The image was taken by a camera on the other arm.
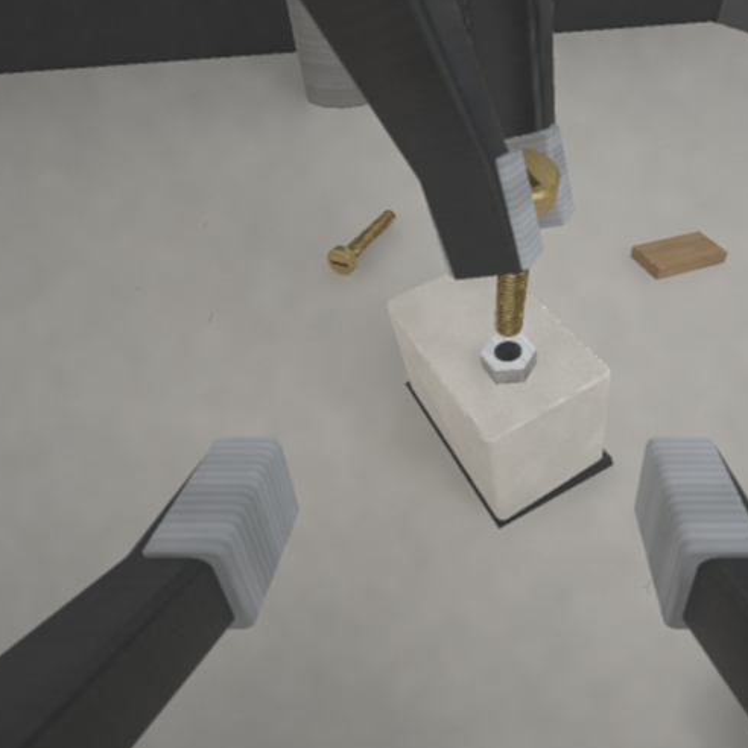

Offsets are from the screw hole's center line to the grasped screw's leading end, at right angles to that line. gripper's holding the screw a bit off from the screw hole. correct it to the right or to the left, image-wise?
to the left
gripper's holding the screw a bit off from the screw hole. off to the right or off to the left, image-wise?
to the right
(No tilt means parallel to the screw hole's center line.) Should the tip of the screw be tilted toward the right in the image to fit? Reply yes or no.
yes
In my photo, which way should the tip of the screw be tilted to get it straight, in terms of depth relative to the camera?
Toward the camera
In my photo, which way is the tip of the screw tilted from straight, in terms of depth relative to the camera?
Away from the camera
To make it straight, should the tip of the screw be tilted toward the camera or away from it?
The tip should be tilted 12.3° toward the camera.
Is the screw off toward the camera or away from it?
toward
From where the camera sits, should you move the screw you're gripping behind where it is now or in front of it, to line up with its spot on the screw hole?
Behind
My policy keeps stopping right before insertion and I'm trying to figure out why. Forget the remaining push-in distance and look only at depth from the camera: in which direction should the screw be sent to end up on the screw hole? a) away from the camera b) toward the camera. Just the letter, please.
a
